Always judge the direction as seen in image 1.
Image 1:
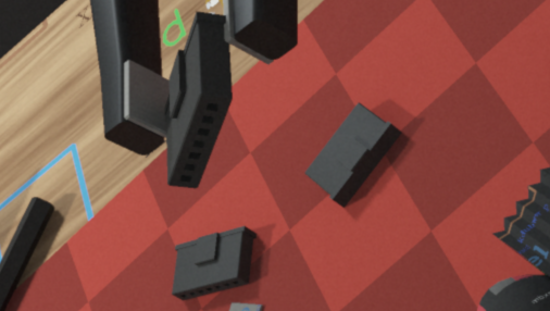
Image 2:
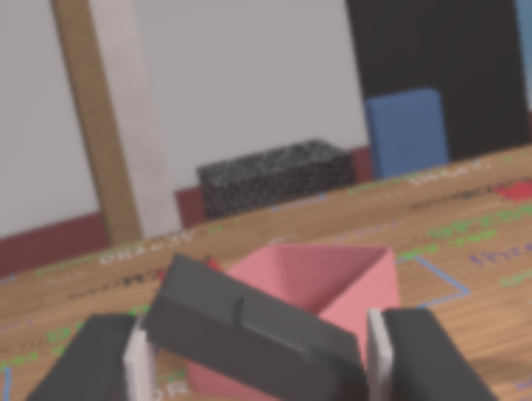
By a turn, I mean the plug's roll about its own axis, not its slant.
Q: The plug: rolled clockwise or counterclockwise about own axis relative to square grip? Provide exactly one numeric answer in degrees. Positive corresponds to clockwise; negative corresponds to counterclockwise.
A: -28

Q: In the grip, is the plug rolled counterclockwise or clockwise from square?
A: Counterclockwise

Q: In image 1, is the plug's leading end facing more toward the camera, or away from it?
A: Toward
